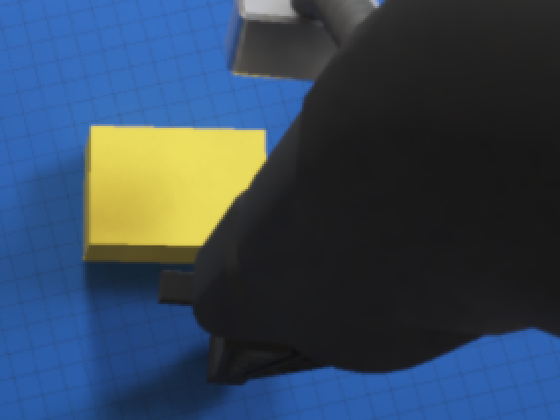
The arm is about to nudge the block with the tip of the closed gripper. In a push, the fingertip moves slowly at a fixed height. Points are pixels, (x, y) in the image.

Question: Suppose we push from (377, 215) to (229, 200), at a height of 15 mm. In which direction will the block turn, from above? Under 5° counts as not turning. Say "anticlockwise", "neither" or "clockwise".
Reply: neither
